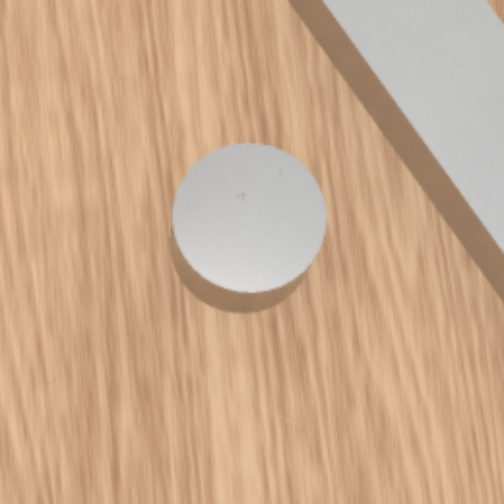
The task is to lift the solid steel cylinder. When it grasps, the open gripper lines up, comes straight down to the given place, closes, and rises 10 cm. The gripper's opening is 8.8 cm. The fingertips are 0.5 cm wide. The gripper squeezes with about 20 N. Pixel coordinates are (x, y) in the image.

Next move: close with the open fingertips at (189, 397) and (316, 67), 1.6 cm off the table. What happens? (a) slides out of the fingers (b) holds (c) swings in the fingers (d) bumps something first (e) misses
b
